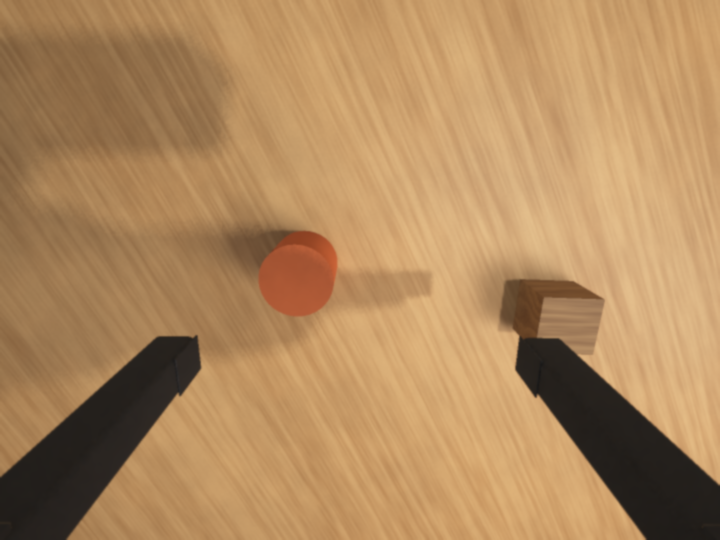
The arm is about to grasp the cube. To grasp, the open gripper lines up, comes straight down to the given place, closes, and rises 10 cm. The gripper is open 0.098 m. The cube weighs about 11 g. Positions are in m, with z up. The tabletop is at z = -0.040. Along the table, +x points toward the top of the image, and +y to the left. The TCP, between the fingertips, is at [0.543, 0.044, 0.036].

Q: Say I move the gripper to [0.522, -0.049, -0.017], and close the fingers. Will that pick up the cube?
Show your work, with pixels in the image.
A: Open fingertips: [456, 337] and [672, 338]
Their height above the table: 0.023 m
Way in: clear.
The fingers overlap it by 0.004 m from their tips.
Width at the pads: 0.026 m
Once gripped, the pads press on it head-on.
Weight: about 11 g
Center of mass: [554, 315], 0.007 m horizontally from the middle of where it's gripped
The pads can hold that.
Answer: Yes
